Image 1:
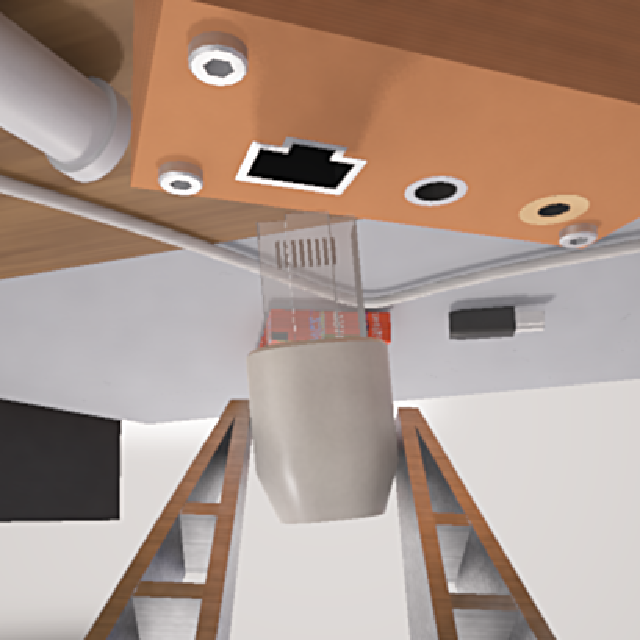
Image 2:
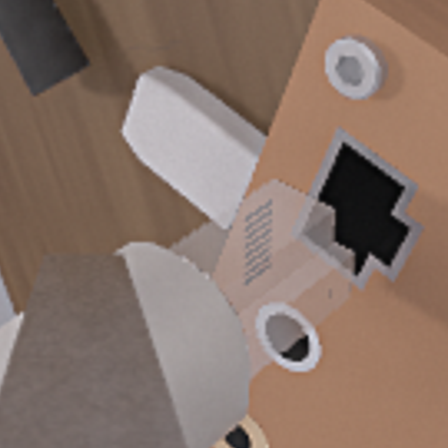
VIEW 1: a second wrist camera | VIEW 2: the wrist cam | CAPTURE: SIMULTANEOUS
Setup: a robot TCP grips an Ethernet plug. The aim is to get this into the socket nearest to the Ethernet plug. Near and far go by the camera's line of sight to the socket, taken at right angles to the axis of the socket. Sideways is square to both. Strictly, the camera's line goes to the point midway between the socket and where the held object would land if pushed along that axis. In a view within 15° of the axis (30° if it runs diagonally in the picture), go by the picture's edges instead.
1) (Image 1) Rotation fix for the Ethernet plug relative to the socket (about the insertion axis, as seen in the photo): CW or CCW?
CW

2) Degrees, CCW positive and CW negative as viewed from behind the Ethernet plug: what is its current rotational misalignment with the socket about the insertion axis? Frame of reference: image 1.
17°

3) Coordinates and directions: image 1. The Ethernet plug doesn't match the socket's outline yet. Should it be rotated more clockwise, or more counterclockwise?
It should be rotated more clockwise.

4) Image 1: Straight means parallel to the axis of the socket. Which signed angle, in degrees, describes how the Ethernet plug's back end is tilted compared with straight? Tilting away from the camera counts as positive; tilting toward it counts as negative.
+5°

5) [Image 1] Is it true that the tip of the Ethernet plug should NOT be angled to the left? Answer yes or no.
yes

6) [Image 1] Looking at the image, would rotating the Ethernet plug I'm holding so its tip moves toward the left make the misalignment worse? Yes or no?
Yes

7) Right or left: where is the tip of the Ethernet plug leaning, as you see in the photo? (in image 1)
left
